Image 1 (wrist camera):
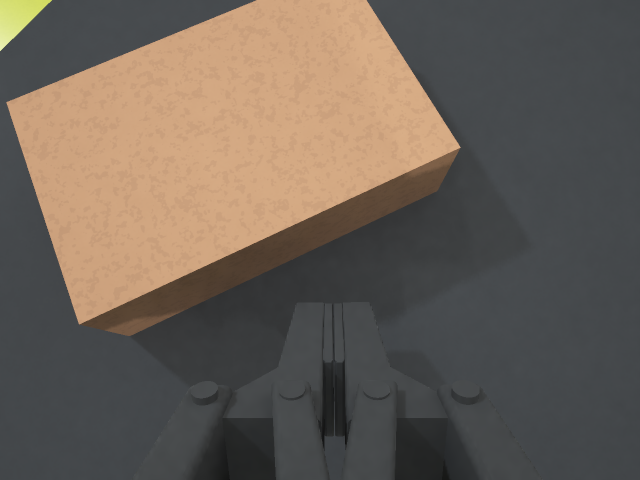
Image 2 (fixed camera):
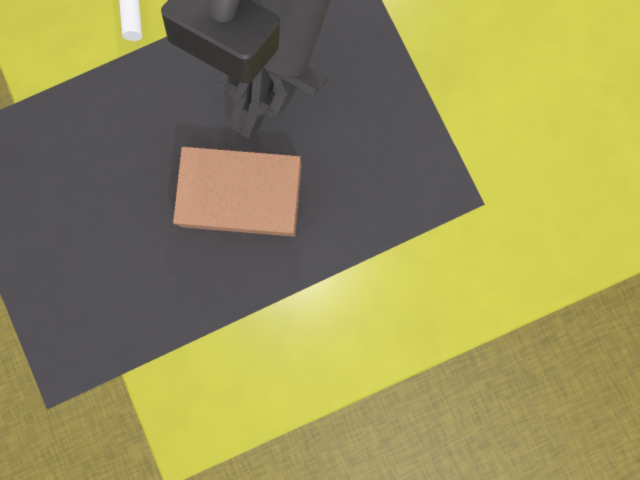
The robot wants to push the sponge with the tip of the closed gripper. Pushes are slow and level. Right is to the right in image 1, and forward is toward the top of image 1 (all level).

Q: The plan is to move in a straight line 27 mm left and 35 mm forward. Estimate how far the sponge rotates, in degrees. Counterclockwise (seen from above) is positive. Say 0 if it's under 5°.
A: -19

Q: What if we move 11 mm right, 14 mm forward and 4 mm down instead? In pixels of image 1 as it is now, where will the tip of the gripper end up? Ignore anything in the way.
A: [374, 286]
